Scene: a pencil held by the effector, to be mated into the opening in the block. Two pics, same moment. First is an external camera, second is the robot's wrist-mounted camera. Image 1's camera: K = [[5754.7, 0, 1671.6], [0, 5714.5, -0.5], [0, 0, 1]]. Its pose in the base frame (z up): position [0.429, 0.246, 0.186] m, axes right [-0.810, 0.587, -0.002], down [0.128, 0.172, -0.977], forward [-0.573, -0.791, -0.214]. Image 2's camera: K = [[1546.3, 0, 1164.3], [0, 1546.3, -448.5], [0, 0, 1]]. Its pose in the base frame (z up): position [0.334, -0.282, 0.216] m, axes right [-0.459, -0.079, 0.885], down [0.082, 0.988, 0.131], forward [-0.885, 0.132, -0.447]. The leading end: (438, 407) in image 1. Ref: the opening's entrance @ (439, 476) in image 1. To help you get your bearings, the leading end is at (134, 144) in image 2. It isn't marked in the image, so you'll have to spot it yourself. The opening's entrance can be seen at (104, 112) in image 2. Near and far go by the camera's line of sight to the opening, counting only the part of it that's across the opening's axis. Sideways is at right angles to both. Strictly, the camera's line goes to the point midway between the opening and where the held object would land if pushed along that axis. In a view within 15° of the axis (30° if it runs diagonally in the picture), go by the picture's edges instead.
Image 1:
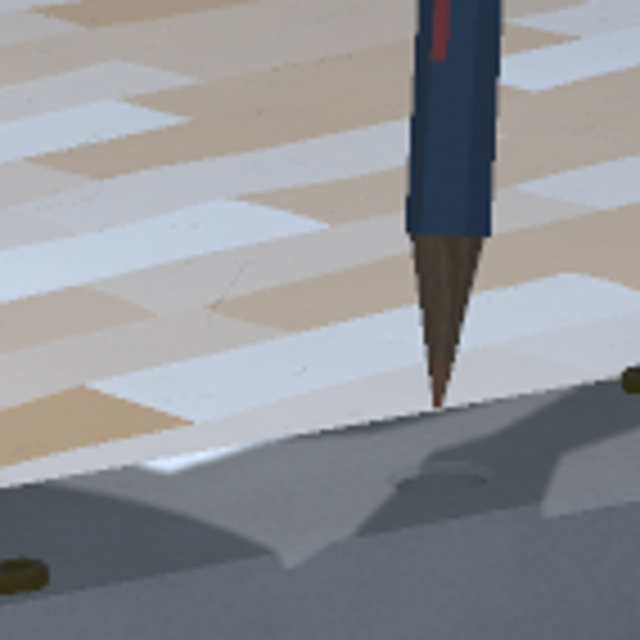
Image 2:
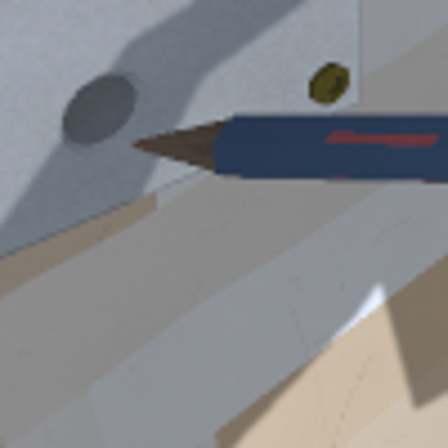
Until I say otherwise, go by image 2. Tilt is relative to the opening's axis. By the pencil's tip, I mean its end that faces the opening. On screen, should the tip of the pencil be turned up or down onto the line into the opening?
up
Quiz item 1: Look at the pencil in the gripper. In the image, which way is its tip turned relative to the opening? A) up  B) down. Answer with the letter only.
B
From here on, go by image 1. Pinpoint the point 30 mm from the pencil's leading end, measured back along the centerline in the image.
(457, 50)
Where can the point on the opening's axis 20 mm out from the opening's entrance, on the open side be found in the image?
(428, 247)
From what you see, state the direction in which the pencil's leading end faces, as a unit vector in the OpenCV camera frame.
[-0.04, 1.00, -0.07]
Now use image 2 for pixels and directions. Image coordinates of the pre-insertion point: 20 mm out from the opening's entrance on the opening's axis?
(214, 167)
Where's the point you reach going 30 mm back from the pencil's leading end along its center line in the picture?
(359, 147)
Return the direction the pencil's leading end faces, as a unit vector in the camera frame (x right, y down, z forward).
[-0.96, 0.09, 0.28]
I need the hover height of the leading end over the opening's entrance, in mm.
7 mm
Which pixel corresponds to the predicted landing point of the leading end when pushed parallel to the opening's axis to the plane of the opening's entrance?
(99, 126)
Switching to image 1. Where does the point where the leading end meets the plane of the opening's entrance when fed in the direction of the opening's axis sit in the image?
(441, 481)
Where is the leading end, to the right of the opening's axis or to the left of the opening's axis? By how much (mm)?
0 mm
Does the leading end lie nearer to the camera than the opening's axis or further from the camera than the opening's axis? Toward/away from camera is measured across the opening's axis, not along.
Nearer
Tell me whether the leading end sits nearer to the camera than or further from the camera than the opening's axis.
Nearer
